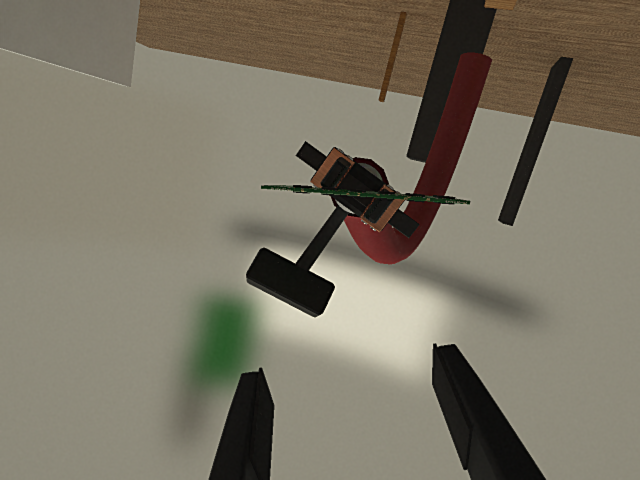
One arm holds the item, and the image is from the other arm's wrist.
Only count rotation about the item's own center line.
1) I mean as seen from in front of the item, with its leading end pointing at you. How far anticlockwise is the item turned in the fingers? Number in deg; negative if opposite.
32
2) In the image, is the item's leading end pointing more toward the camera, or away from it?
Toward
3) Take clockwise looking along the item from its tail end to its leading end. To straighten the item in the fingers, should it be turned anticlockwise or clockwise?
Anticlockwise
